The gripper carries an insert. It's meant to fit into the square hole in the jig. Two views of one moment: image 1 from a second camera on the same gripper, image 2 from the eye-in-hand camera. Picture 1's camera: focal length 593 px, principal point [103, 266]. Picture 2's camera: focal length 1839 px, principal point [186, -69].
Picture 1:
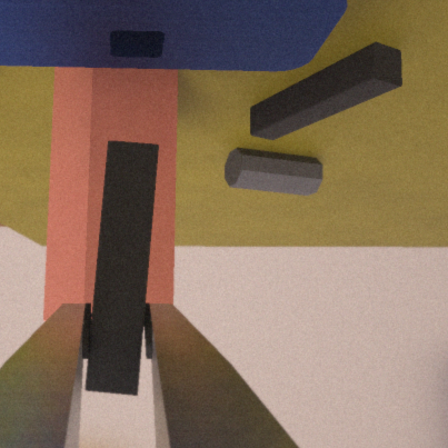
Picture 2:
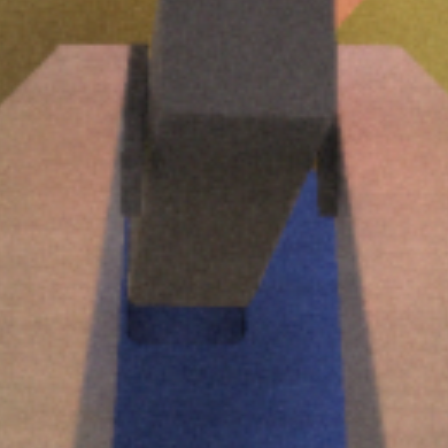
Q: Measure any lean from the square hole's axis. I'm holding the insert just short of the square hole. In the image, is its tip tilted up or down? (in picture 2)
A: Down

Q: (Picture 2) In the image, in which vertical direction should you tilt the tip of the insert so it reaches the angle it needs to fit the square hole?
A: Up

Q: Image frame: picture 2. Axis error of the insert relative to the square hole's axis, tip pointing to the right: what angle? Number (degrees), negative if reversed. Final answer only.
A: -3

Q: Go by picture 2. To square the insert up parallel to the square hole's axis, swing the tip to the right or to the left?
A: right

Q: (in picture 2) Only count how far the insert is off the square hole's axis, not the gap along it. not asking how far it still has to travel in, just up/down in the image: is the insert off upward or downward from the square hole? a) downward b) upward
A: a

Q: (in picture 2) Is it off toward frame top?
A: No
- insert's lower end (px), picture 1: [132, 149]
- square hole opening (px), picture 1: [136, 44]
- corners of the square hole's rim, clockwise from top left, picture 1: [109, 30], [165, 31], [161, 57], [110, 56]
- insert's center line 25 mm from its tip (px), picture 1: [124, 239]
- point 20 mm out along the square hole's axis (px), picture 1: [134, 112]
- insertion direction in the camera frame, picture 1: [0.03, -0.99, 0.12]
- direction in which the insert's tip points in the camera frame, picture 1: [0.09, -0.99, 0.08]
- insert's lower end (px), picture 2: [190, 244]
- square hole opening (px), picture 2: [186, 284]
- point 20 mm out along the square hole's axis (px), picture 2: [187, 250]
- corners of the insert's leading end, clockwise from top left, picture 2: [130, 182], [252, 186], [253, 307], [127, 304]
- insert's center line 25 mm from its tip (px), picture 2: [208, 179]
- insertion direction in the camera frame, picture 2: [-0.01, 0.37, 0.93]
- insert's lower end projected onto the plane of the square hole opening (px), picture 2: [188, 297]
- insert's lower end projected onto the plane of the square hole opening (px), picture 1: [136, 41]

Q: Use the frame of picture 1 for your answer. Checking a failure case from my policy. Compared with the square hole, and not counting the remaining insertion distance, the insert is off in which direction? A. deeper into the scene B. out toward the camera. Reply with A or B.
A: B

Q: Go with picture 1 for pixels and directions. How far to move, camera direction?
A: 2 mm away from the camera.

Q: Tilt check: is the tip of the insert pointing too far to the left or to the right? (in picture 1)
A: right
